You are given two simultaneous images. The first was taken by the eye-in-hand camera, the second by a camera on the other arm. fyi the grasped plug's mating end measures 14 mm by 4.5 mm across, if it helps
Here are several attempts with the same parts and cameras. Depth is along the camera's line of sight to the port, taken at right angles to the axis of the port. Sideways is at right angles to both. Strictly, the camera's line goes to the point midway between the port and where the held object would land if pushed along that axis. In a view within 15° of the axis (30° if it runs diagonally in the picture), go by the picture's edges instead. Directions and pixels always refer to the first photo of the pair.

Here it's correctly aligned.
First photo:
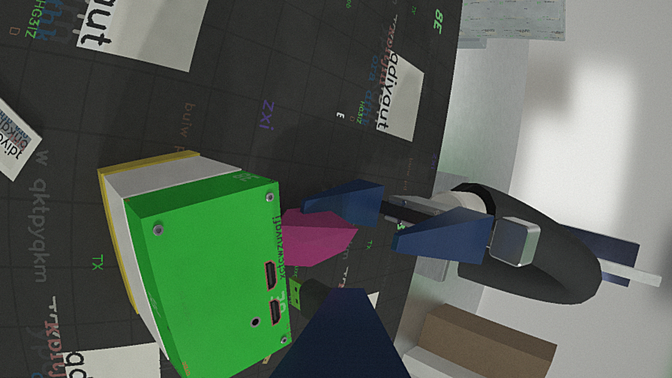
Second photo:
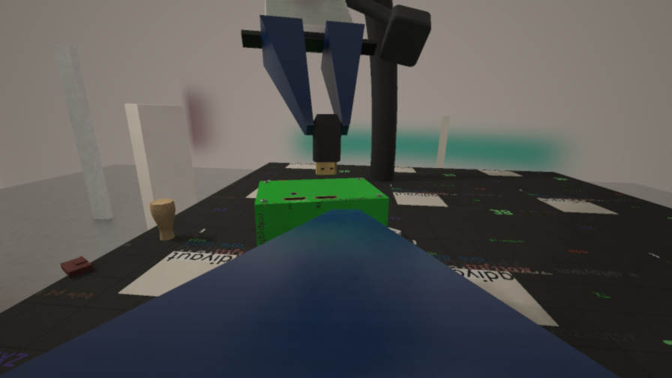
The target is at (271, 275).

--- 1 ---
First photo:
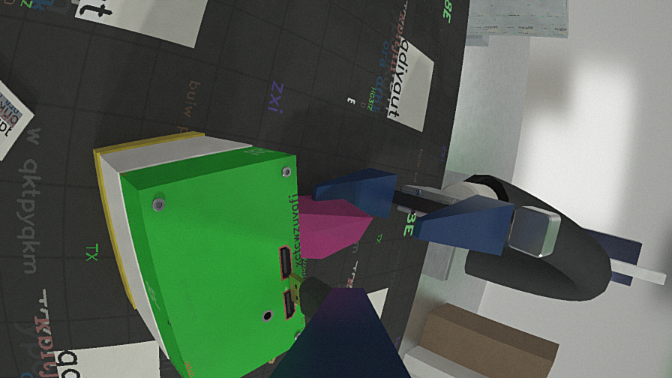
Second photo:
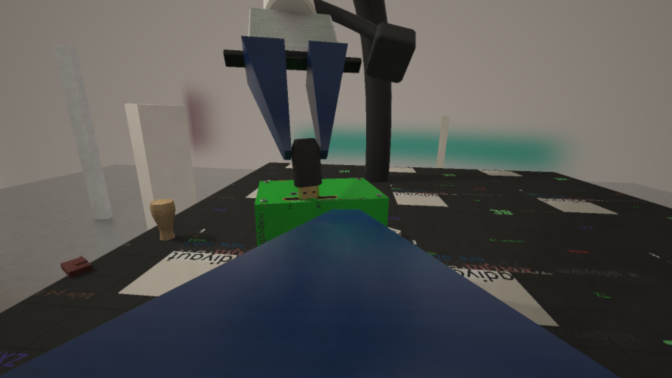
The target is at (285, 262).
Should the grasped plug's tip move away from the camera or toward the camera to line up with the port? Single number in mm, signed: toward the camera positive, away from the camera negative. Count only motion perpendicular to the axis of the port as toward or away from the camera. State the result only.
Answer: +10.3
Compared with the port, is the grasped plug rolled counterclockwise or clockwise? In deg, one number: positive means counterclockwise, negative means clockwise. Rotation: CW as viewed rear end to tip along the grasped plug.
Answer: +3

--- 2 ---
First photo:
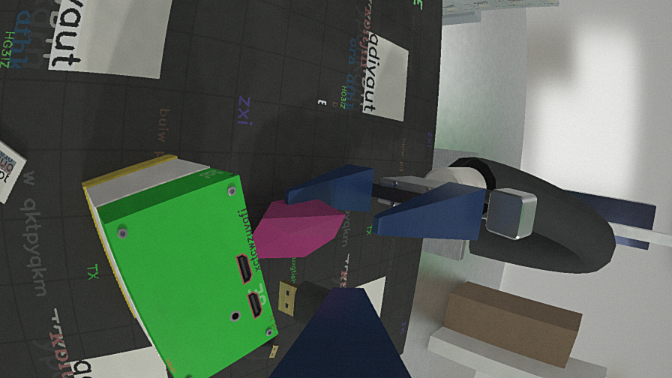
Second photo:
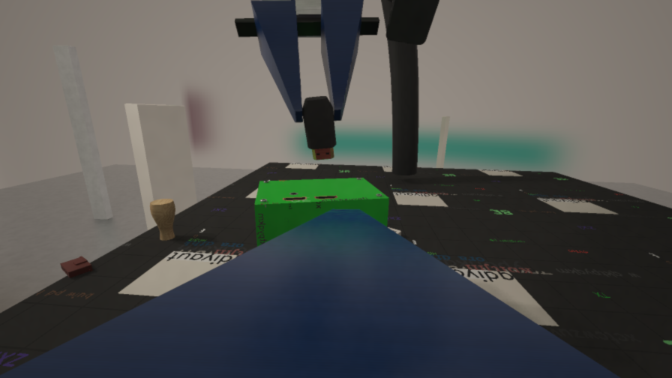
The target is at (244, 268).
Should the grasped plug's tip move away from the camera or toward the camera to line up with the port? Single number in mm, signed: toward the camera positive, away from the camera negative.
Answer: +1.9
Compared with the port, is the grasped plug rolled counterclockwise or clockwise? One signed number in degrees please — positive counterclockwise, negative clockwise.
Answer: -12

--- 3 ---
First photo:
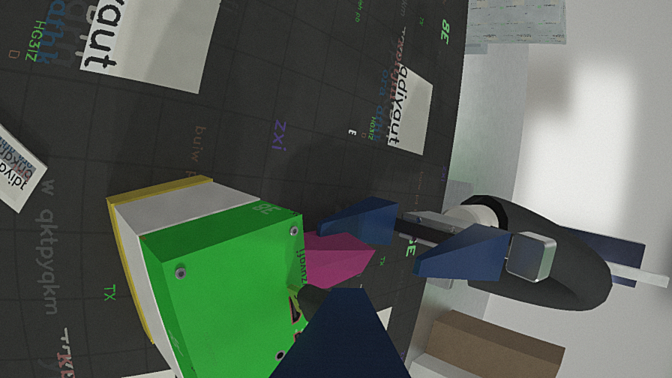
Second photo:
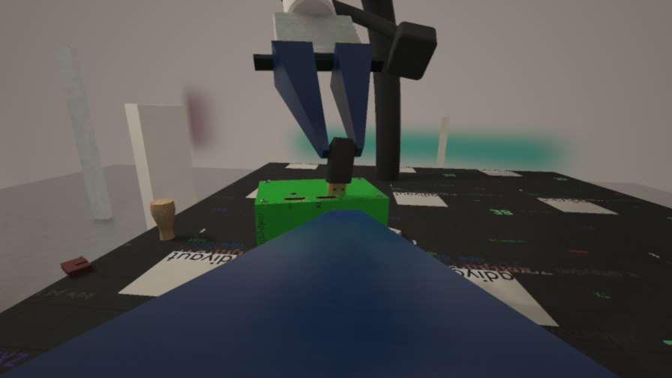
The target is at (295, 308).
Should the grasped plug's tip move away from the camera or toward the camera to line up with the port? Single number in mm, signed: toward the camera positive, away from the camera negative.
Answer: -6.2
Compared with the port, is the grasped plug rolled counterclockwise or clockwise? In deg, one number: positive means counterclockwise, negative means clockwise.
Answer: +13

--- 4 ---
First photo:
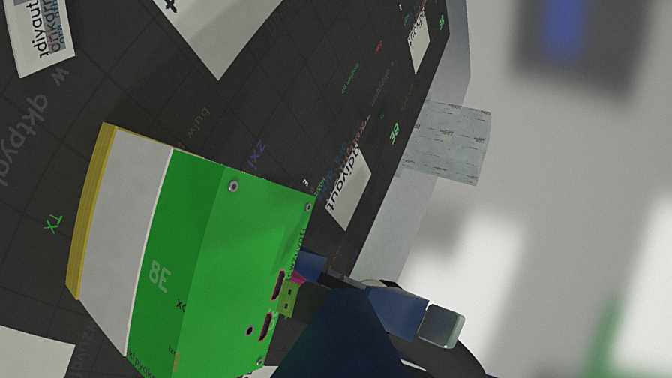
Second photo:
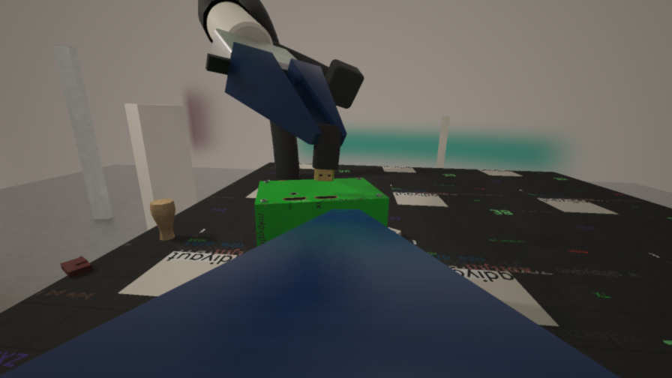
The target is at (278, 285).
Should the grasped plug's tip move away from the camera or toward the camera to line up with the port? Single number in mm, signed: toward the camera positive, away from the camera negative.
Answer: -9.8
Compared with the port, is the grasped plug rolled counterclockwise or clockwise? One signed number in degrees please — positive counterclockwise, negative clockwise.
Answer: -1
